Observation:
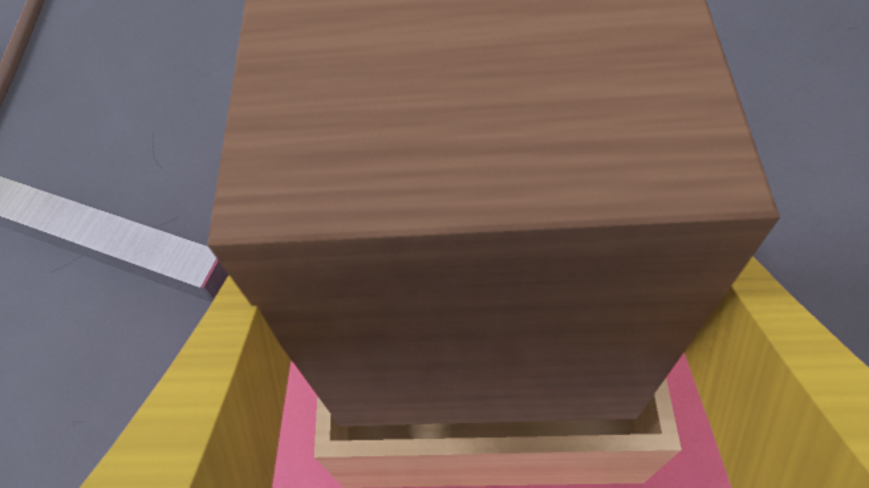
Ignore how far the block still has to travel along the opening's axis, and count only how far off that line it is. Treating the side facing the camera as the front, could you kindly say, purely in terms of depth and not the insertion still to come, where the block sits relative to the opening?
In front of it

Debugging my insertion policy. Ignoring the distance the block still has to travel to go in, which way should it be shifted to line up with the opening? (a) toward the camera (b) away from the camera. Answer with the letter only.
b

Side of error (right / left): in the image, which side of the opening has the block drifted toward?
Left
